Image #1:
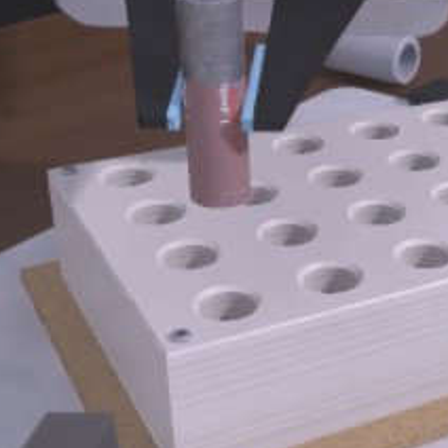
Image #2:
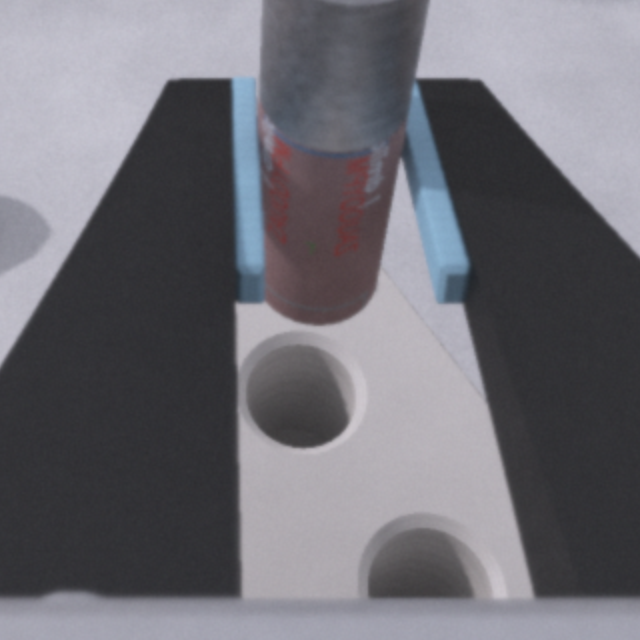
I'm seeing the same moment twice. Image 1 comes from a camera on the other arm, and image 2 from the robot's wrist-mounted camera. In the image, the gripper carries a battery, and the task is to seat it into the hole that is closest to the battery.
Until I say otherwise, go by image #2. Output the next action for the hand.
It's lined up and straight, so slide it straight in.
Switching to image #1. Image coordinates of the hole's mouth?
(227, 302)
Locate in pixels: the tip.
(220, 196)
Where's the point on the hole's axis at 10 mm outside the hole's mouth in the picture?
(225, 267)
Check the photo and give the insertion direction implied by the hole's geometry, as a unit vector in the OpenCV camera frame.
[-0.05, 0.89, 0.45]
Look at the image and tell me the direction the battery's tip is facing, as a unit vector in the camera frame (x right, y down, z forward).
[-0.05, 0.89, 0.45]
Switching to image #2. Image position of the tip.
(315, 271)
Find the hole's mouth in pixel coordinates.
(301, 390)
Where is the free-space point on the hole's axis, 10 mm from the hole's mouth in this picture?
(305, 353)
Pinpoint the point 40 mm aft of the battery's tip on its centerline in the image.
(341, 26)
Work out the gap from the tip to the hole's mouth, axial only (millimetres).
29.6 mm
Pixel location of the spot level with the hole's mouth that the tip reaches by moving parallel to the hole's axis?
(301, 391)
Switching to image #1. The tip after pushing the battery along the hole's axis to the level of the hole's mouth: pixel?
(227, 301)
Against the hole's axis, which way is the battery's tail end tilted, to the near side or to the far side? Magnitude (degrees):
0°
